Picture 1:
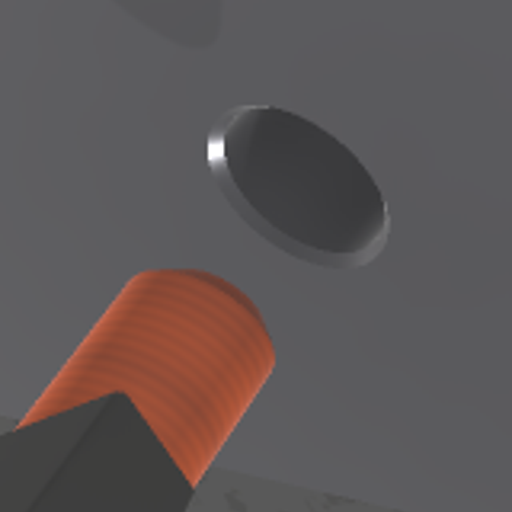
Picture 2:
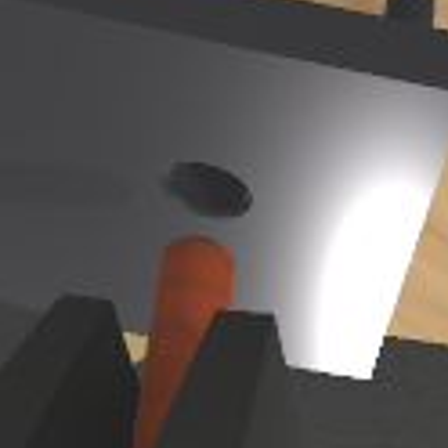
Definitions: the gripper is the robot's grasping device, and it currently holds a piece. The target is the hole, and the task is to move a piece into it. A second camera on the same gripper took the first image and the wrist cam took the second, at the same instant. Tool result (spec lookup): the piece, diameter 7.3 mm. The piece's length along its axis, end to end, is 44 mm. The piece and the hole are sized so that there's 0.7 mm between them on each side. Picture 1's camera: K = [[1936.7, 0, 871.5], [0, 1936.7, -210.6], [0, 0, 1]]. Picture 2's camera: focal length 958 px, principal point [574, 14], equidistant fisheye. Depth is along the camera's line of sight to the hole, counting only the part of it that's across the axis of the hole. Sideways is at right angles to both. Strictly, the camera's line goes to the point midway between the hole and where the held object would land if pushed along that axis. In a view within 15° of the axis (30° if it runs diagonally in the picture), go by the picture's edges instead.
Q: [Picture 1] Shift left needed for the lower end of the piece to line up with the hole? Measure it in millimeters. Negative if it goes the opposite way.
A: 1
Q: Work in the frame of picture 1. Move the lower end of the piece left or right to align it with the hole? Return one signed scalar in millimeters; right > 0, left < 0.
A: -1
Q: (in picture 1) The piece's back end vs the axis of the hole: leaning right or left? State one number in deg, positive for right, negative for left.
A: 5
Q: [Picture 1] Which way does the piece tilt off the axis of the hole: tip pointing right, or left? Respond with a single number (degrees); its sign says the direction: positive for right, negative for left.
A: -5
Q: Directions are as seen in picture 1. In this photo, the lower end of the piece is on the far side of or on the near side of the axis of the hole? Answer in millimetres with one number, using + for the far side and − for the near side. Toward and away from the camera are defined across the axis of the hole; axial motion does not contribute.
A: 0
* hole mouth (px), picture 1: [297, 188]
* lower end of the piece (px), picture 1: [213, 308]
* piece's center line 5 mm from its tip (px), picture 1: [148, 399]
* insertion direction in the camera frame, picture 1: [0.35, -0.50, 0.79]
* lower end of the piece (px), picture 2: [199, 250]
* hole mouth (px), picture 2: [205, 191]
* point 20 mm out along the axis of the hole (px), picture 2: [163, 369]
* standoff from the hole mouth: 7 mm
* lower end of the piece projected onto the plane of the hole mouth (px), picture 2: [213, 192]
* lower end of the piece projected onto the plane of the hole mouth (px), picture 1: [305, 202]
